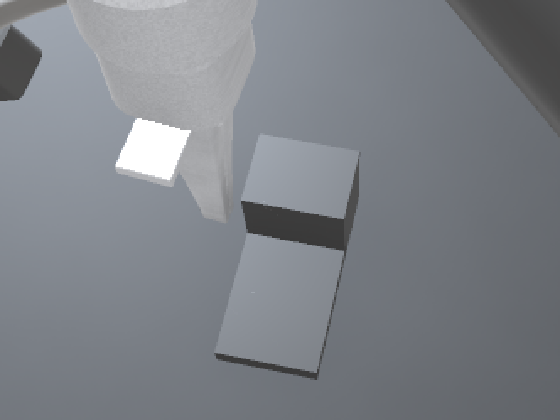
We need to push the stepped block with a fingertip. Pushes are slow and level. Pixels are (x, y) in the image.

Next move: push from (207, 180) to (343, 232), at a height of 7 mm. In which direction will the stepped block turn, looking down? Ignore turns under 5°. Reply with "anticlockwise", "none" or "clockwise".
clockwise
